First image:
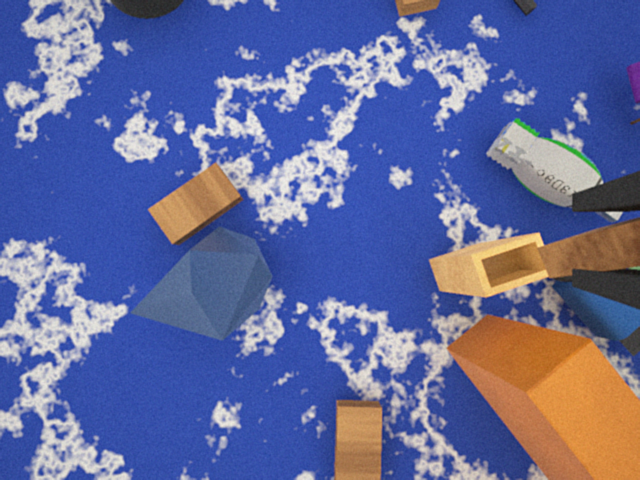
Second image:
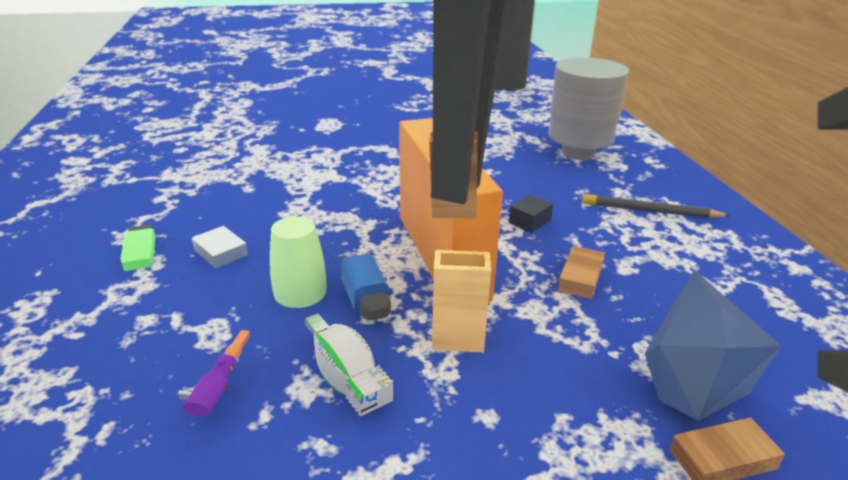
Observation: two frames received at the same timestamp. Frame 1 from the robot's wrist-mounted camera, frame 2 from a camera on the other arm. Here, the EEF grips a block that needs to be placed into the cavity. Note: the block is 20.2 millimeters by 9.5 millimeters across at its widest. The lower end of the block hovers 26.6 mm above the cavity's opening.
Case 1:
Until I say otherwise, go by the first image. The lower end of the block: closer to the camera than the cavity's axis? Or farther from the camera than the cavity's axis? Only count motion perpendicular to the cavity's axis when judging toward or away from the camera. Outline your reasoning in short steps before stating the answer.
The first image: tip at x=573, y=253, cavity at x=513, y=264
The second image: tip at x=454, y=212, cavity at x=462, y=259
Let g be the gap along the axis, d the offset away from the first image's camera, and s the offset downward in the first image
s ≈ -2.6 mm
In the first image it looks 16.3 mm out along the axis: 0.46 g + 0.89 d + 0.02 s = 16.3
In the second image it looks 21.3 mm out along the axis: 0.83 g + 0.12 d + 0.54 s = 21.3
Solving: g = 26.7 mm, d = 4.6 mm
=> farther

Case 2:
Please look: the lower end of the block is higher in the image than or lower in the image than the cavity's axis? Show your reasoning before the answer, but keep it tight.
Tip at x=573, y=253, cavity at x=513, y=264
Gap along the axis ≈ 26.6 mm
Pushed straight in, it lands at x=524, y=256
Its miss has a component of 7.3 px up in the image
Scale that way ≈ 2.74 px/mm
Offset = 7.3 / 2.74 = 2.7 mm
=> higher

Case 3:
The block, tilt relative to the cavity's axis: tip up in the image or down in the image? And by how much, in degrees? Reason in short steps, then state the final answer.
Tip at x=573, y=253
20 mm back along its center line: x=628, y=241
If it were straight, that would be at x=627, y=249
The difference has a component of 7.5 px up in the image
At about 4.04 px/mm, that's 7.5 / 4.04 = 1.9 mm
Its tail end leans asin(1.9 / 20) = 5° that way, so its tip points down in the image
=> down, 5 degrees

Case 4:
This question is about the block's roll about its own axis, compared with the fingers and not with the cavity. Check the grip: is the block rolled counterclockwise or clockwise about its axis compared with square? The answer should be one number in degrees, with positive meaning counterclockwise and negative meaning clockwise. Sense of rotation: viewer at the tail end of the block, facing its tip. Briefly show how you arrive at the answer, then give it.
Across its tip, its midline runs from x=566, y=238 to x=579, y=268
Square in the fingers, that would run from x=571, y=237 to x=575, y=268
So it's rolled about 17° counterclockwise
=> 17

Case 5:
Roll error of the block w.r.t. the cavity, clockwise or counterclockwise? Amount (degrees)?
clockwise, 1 degree

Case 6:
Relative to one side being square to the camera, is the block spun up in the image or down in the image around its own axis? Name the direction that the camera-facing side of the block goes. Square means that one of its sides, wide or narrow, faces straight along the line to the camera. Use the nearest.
down

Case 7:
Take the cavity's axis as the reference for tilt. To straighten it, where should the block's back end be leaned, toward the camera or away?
It should be leaned toward the camera.

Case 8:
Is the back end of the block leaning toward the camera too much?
No
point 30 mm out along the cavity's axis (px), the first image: x=566, y=262
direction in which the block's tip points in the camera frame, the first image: [-0.04, 0.18, 0.98]
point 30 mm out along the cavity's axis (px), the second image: x=465, y=205
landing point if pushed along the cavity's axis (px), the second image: x=452, y=260

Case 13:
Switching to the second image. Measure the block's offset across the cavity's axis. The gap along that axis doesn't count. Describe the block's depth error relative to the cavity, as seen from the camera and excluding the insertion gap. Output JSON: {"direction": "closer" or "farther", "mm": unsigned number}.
{"direction": "closer", "mm": 1.6}

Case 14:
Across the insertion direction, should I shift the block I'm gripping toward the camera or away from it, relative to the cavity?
I should shift it away from the camera.

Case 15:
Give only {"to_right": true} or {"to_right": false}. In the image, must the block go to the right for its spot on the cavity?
{"to_right": true}

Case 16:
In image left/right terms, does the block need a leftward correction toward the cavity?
No
